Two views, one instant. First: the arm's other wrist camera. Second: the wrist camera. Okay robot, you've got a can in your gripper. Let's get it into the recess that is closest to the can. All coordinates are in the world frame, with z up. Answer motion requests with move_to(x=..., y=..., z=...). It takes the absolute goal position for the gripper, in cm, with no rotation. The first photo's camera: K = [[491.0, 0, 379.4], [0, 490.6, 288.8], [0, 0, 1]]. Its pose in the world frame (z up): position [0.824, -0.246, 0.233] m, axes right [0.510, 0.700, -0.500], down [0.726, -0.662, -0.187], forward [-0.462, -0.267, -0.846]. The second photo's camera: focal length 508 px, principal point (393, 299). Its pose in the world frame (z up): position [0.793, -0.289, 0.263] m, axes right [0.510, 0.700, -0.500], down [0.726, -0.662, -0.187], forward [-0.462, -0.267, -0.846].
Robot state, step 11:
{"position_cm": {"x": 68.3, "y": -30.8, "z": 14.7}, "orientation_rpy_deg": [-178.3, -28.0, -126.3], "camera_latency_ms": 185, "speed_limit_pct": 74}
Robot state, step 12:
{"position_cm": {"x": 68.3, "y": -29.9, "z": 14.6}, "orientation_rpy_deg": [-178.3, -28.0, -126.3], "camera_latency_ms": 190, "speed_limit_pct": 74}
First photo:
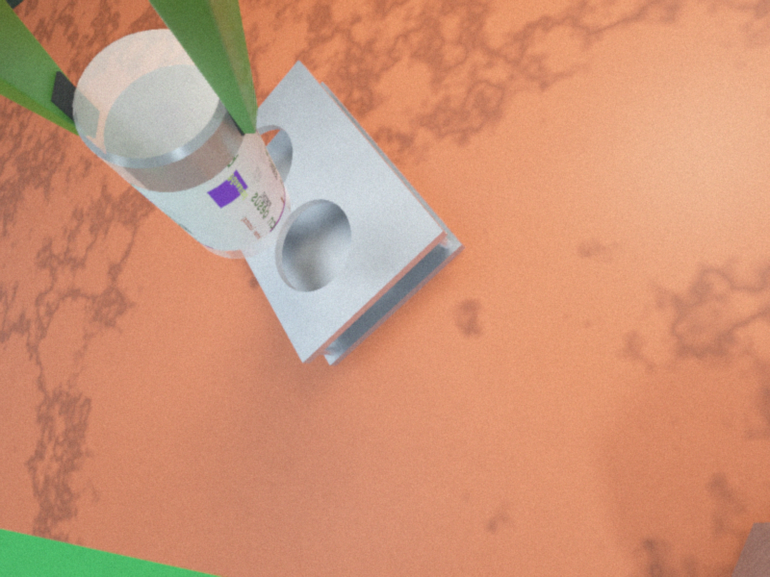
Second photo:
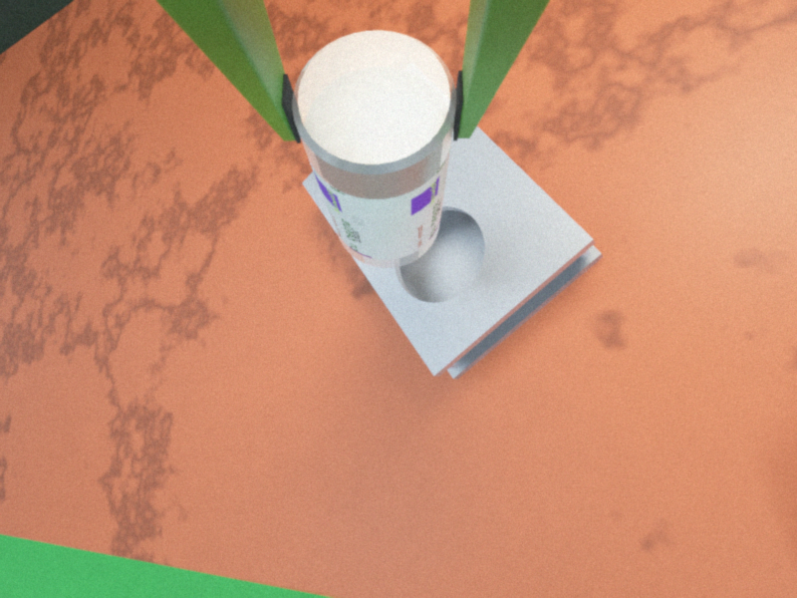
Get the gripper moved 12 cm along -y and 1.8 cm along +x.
move_to(x=70.1, y=-41.9, z=14.6)

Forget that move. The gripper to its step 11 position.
move_to(x=68.3, y=-30.8, z=14.7)
